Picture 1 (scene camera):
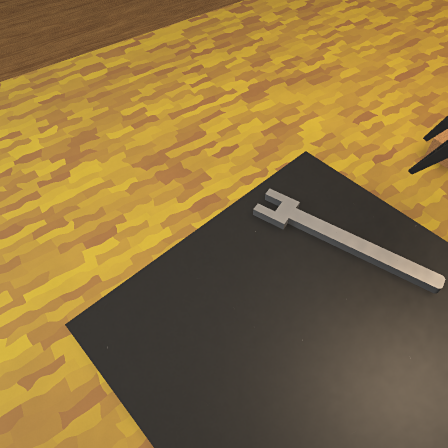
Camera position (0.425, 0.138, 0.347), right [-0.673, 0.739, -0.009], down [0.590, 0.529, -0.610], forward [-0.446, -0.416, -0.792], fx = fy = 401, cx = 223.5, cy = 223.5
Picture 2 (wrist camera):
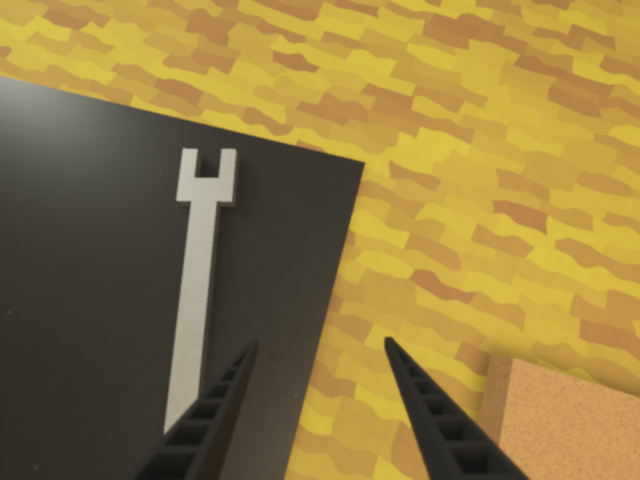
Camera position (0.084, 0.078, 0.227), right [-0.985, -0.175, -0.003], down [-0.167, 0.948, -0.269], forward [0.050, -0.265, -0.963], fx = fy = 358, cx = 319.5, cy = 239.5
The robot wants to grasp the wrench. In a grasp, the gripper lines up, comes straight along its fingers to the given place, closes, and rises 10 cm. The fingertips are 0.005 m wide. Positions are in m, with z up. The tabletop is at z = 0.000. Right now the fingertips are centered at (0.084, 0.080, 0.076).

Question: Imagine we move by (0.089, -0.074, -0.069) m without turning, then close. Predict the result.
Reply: It's held firmly, and lifts cleanly.

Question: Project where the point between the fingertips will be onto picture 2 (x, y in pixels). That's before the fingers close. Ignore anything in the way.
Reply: (207, 203)

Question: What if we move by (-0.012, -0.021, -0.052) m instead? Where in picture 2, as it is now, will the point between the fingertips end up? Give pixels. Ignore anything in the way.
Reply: (348, 308)

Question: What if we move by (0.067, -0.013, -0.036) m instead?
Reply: (199, 293)
